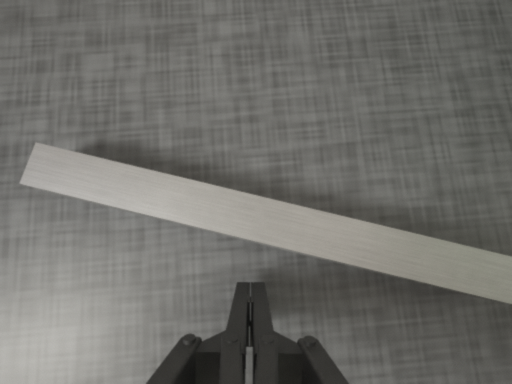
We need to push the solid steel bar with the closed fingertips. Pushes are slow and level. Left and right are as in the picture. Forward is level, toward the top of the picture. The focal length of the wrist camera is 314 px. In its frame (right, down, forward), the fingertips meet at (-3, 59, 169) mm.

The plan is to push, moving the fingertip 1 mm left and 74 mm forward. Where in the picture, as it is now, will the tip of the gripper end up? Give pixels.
(248, 168)

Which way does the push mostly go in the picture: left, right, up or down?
up

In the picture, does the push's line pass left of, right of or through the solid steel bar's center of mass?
Left of it

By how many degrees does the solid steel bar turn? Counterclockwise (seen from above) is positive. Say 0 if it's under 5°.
-13
